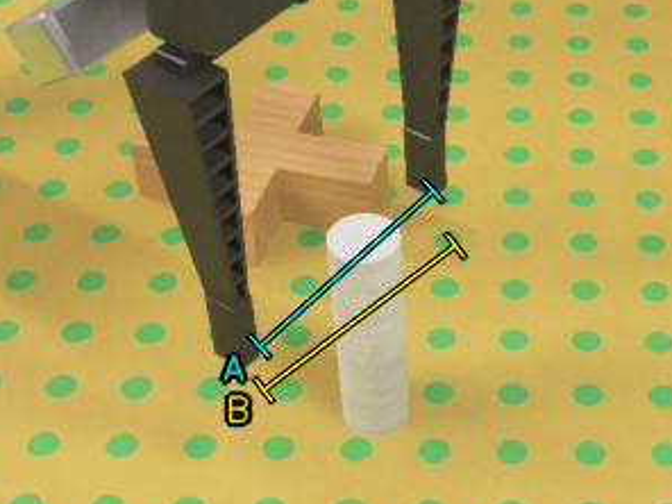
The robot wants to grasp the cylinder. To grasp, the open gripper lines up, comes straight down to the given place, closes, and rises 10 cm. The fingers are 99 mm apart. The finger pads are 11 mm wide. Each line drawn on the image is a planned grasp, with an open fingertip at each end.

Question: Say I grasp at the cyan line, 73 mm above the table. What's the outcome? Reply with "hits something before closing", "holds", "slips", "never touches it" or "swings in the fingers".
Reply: holds
